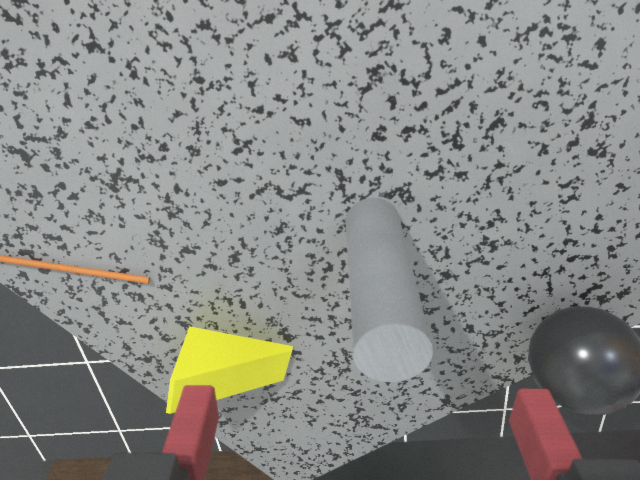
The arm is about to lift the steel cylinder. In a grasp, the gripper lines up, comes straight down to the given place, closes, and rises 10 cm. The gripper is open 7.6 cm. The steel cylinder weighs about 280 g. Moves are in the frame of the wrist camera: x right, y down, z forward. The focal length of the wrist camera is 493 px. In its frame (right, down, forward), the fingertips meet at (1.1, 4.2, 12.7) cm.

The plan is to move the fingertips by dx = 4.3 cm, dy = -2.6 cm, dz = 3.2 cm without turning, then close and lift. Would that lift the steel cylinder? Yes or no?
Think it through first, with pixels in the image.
Open fingertips: (371, 289) and (608, 291)
Their height above the table: 6.2 cm
Way in: a finger hits the steel cylinder at (373, 328).
Answer: No

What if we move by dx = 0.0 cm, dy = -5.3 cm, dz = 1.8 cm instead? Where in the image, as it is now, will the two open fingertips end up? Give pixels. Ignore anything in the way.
(229, 201) and (489, 203)

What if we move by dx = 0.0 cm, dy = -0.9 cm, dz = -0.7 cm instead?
(209, 372) and (522, 376)

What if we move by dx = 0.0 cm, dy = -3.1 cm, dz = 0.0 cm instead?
(217, 282) and (512, 284)

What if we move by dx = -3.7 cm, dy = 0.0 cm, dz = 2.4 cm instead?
(112, 375) and (359, 378)

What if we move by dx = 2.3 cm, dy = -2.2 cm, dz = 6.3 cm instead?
(311, 290) and (508, 292)

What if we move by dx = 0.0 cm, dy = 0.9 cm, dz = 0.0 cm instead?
(217, 434) and (512, 438)
